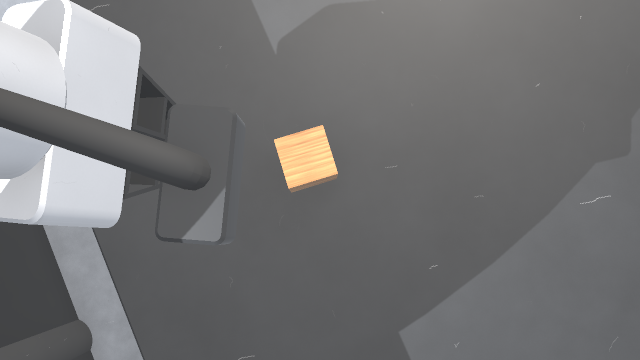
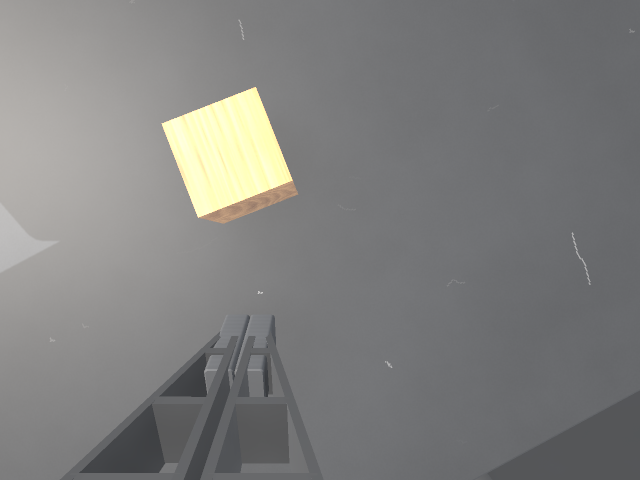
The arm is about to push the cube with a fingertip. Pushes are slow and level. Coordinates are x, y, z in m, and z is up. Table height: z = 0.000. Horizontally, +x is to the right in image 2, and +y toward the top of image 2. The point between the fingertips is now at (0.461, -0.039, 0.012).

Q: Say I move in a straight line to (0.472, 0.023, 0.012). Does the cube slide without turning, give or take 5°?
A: No
